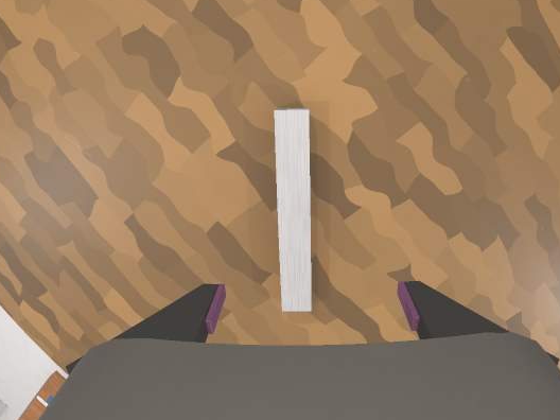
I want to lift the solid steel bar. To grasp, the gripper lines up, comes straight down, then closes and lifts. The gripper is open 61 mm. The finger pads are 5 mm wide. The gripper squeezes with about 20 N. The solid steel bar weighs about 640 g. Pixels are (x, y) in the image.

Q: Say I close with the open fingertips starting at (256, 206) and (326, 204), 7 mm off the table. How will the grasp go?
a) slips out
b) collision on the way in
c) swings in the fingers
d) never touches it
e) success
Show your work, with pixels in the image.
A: Way in: clear.
The fingers overlap it by 9 mm from their tips.
Width at the pads: 27 mm
Once gripped, the pads press on it head-on.
Weight: about 640 g
Center of mass: (294, 216), 10 mm horizontally from the middle of where it's gripped
The pads can hold that.
Answer: e
